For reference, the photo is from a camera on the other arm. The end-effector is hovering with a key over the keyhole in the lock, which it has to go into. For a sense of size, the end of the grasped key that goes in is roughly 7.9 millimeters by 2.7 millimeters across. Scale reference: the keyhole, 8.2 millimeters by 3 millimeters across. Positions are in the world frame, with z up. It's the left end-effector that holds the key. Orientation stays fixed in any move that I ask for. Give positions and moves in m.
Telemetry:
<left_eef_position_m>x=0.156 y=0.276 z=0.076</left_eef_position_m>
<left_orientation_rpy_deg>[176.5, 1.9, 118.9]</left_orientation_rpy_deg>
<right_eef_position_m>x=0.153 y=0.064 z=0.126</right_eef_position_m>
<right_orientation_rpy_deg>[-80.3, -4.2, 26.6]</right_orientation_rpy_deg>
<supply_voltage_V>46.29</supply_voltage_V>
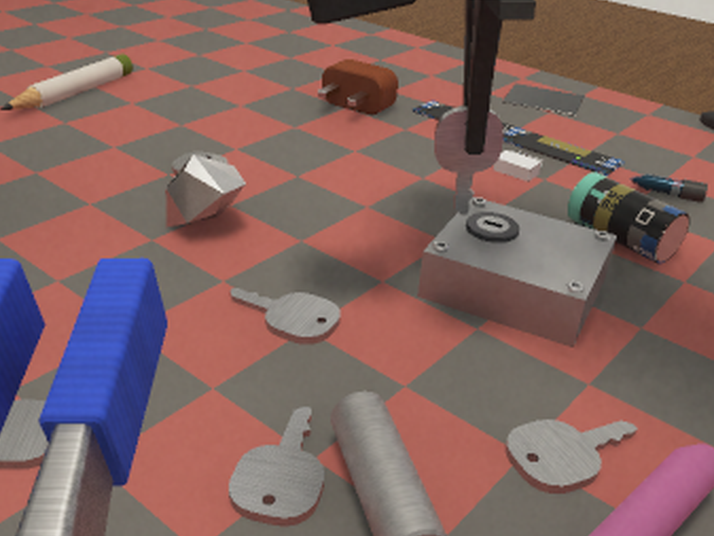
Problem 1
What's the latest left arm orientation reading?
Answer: [176.5, 1.9, 118.9]
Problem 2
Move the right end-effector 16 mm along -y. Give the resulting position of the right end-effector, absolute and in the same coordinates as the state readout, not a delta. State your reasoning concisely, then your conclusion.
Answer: Now at x=0.153 y=0.064 z=0.126
Move by x=0.000 y=-0.016 z=0.000
x: 0.153 + 0.000 = 0.153
y: 0.064 - 0.016 = 0.048
z: 0.126 + 0.000 = 0.126
Answer: x=0.153 y=0.048 z=0.126
